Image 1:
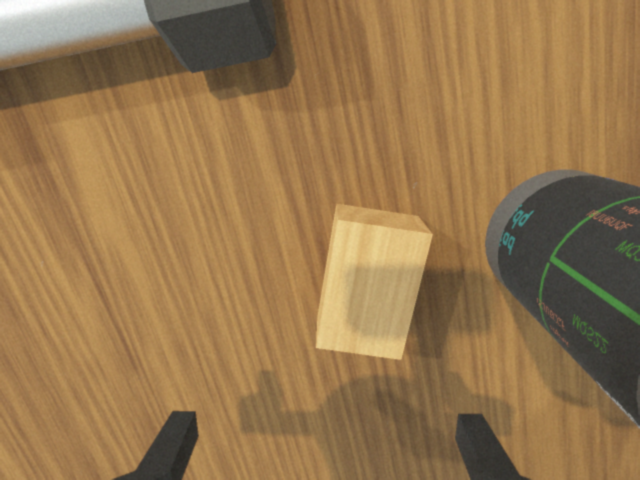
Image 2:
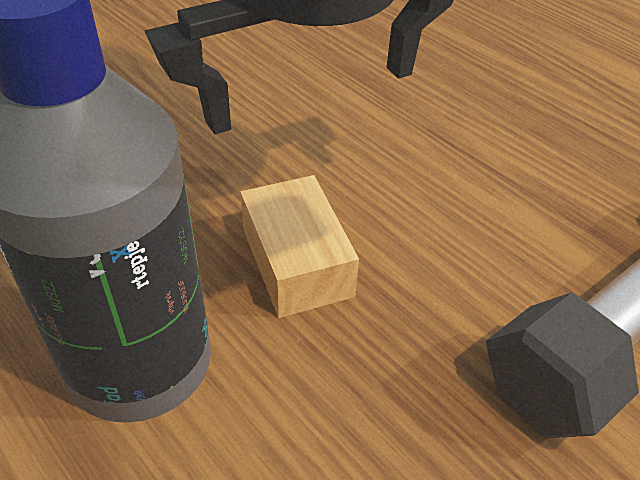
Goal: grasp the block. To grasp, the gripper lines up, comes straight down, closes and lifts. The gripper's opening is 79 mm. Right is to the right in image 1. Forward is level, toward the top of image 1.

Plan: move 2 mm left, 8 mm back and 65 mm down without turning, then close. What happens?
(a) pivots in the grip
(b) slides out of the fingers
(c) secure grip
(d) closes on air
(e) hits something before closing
b

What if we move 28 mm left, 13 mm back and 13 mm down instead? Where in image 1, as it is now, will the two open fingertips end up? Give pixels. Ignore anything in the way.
(131, 424) and (359, 426)

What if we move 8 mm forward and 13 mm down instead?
(206, 374) and (447, 376)

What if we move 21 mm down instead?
(213, 381) and (438, 382)

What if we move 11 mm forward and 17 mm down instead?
(209, 361) and (445, 362)

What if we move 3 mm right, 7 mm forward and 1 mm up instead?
(202, 409) and (468, 411)
